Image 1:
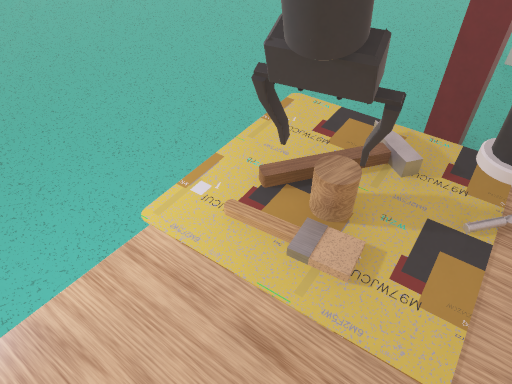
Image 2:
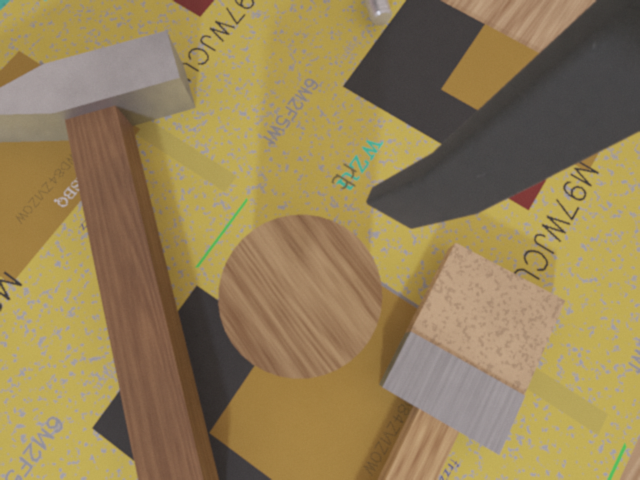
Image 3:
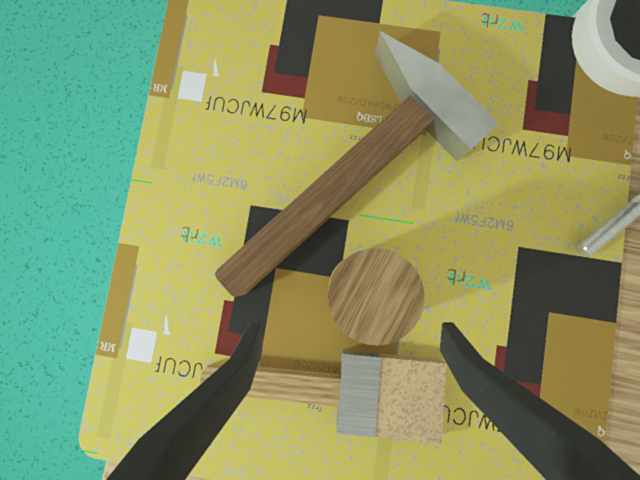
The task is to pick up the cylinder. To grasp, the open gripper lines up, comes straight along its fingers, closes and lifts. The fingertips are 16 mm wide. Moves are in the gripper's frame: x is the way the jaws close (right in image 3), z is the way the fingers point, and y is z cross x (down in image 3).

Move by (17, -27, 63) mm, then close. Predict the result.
It slips out as the fingers close.

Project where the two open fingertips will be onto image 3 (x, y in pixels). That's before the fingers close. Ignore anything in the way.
(304, 244) and (439, 243)

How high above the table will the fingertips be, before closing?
43 mm

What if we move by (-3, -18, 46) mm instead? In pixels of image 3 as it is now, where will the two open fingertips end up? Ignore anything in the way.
(268, 267) and (412, 266)

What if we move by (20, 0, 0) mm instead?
(304, 337) and (484, 337)

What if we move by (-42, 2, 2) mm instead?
(175, 339) and (349, 339)

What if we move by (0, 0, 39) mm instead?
(274, 301) and (419, 300)

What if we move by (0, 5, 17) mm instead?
(268, 329) and (429, 328)

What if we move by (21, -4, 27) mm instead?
(310, 304) and (466, 303)

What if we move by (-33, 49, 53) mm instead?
(230, 361) and (357, 361)

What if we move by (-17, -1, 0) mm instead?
(224, 336) and (403, 336)
